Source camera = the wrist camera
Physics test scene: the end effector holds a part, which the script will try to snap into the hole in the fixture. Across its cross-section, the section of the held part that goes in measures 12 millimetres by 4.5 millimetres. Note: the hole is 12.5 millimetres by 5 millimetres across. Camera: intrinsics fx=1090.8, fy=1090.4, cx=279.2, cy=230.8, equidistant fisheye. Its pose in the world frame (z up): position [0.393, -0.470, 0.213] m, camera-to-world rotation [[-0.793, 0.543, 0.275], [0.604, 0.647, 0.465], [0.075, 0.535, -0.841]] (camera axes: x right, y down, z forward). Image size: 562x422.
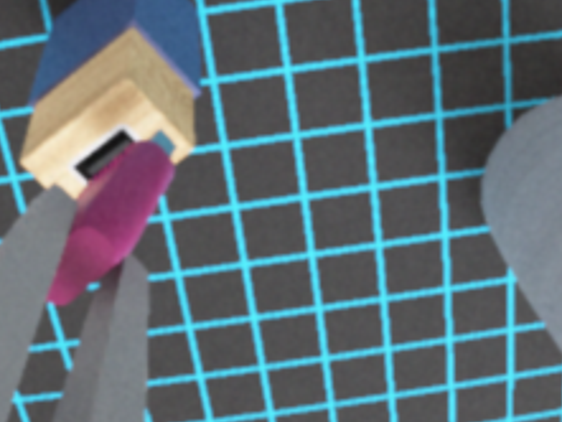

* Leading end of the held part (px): (144, 158)
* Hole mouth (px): (106, 156)
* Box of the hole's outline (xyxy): [71, 126, 141, 185]
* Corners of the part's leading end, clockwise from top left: (110, 169), (160, 126), (178, 146), (127, 189)
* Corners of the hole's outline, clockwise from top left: (71, 166), (123, 126), (141, 145), (89, 185)
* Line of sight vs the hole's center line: 29°
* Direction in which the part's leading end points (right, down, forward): [0.08, -0.36, 0.93]
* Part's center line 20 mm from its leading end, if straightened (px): (140, 220)
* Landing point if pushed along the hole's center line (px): (145, 136)
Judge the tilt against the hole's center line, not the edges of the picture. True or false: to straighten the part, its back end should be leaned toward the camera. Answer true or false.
false
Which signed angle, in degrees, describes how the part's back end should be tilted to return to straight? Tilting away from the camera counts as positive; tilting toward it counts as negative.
+10°
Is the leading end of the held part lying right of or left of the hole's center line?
Right
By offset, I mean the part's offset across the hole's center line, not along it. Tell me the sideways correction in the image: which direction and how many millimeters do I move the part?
Left, 6.7 mm
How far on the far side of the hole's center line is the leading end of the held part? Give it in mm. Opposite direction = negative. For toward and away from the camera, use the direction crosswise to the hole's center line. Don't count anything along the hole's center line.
-4.6
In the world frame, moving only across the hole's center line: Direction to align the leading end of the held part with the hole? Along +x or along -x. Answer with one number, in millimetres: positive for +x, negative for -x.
+8.0
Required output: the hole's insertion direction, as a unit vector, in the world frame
[0.00, 0.00, -1.00]
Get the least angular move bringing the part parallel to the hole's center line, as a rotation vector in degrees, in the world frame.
[-15, 0, 0]
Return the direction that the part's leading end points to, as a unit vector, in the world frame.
[0.00, 0.25, -0.97]
